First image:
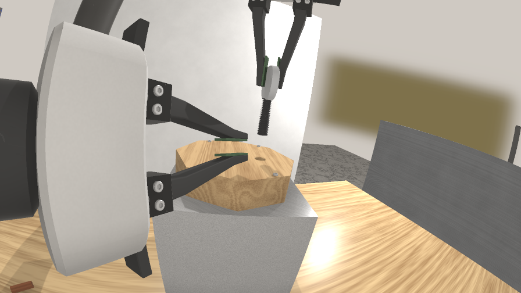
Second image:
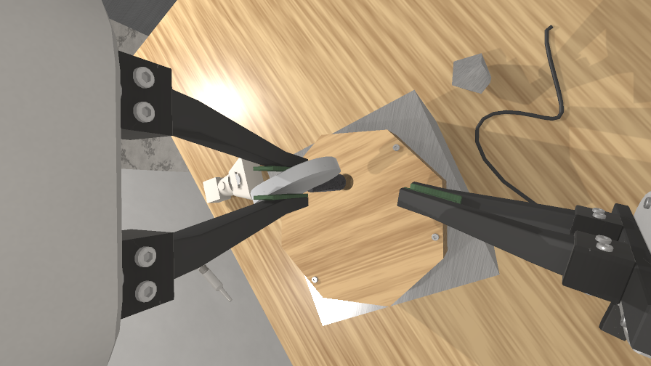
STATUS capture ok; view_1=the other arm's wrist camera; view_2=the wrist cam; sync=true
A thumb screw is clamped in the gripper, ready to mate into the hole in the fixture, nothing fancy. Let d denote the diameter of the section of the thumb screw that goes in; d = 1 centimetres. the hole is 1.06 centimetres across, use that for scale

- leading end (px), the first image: (262, 134)
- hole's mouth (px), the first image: (260, 158)
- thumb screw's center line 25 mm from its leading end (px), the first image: (266, 107)
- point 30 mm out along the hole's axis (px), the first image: (264, 128)
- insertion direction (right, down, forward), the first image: [-0.15, 0.96, 0.25]
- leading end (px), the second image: (338, 182)
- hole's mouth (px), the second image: (345, 182)
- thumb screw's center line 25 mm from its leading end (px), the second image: (318, 182)
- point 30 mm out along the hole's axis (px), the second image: (326, 181)
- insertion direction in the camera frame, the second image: [0.41, 0.01, 0.91]
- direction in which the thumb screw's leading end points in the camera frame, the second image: [0.44, 0.00, 0.90]
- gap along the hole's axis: 24.5 mm
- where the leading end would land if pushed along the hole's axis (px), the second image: (353, 182)
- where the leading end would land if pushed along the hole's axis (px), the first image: (258, 160)
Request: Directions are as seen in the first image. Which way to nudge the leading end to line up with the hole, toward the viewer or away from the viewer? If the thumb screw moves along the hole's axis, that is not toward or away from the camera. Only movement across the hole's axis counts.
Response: away
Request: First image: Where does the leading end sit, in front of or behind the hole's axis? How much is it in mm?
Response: 5.1 mm in front
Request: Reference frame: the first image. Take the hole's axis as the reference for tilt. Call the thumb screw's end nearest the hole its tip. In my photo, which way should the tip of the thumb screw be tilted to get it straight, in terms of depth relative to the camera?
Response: Away from the camera
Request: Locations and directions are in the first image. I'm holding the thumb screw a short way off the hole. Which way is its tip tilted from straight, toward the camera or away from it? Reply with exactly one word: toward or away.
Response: toward
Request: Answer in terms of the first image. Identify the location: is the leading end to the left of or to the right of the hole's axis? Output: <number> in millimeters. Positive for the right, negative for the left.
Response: -1.4
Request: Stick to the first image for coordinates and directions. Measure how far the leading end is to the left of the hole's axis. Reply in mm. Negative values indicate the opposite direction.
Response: 1.4
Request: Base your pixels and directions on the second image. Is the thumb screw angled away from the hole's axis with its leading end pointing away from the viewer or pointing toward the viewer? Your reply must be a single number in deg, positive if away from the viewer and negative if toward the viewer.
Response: -2
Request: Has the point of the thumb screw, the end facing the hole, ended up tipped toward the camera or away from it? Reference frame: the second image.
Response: Toward the camera
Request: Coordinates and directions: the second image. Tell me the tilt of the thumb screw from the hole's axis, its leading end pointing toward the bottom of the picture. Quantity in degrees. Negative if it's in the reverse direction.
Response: -1
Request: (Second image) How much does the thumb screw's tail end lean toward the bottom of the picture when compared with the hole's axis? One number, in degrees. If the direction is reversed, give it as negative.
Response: 1
